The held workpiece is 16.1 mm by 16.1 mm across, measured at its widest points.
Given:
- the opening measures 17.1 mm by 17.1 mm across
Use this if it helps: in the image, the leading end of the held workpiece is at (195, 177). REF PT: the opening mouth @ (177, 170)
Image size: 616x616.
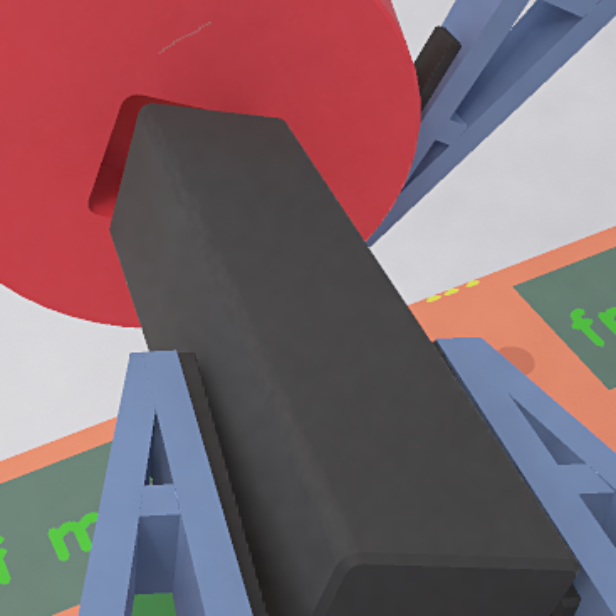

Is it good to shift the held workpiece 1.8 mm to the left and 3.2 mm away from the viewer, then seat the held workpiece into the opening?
Not yet. Swing the held workpiece's rear end 11° to the left and 7° away from the viewer, pivoting on its leading end. Twist it 3° clockwise, as seen from its rear end. Then make that move, and push it straight in.
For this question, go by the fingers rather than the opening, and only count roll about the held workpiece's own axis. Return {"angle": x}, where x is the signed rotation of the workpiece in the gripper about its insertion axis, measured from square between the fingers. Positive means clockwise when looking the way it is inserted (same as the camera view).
{"angle": 11}
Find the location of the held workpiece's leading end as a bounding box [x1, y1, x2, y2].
[111, 104, 283, 243]
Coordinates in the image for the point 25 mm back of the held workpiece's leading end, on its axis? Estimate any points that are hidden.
(262, 316)
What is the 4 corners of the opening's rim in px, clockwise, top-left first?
(125, 91), (278, 125), (223, 241), (84, 212)
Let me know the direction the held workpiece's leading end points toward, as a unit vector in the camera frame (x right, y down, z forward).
[-0.12, -0.59, 0.80]
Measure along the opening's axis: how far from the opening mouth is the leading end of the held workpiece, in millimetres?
5.7 mm
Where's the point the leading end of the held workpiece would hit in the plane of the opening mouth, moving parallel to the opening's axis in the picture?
(192, 145)
